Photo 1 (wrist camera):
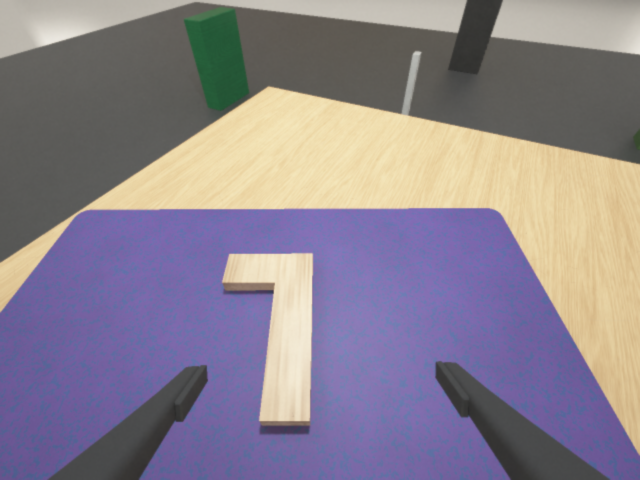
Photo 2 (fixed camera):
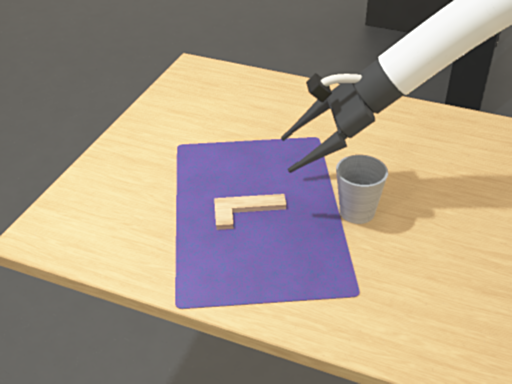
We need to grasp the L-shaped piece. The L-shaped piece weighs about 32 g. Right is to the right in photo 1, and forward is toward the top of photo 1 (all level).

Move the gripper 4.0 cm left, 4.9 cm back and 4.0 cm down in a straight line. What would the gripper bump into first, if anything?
The cup
